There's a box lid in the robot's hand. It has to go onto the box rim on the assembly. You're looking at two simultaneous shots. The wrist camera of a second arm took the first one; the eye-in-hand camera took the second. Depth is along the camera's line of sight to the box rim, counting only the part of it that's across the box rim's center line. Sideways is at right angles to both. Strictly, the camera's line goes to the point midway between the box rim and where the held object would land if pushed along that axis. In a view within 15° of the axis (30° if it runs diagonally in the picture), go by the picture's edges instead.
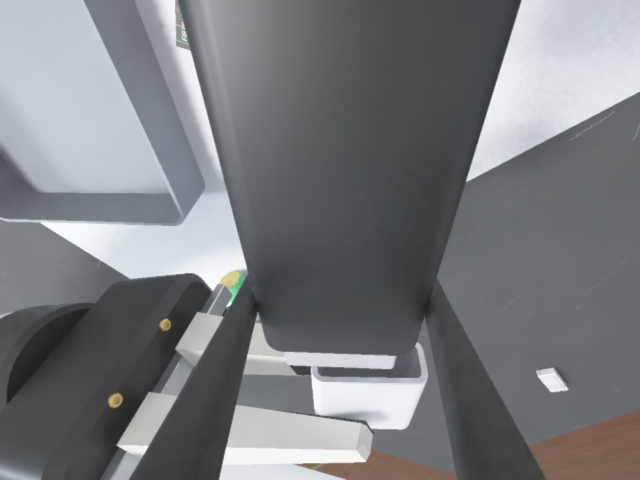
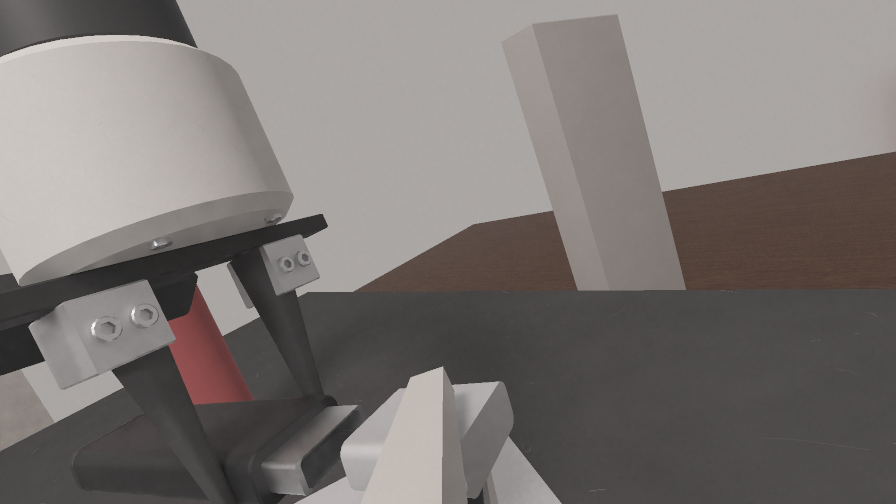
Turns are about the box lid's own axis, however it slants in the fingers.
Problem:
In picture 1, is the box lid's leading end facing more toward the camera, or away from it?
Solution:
Toward
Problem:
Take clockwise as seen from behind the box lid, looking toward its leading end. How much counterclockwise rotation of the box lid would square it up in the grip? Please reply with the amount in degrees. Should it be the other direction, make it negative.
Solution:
+13
